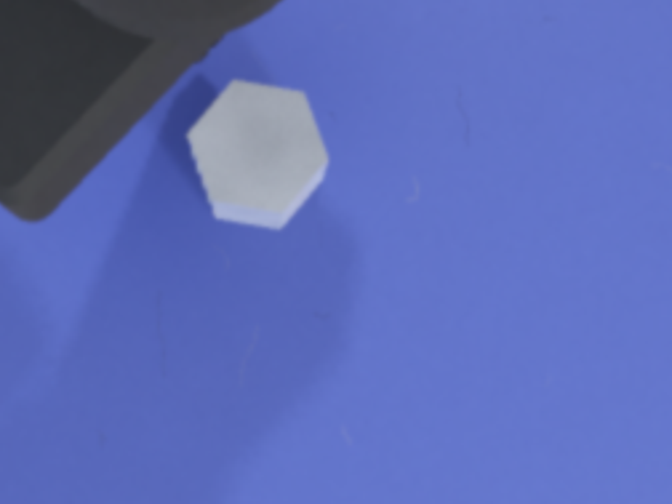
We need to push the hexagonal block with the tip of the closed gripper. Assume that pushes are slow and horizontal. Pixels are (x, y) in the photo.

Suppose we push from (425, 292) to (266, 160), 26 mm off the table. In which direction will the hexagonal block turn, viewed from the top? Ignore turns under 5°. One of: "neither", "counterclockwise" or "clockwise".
neither
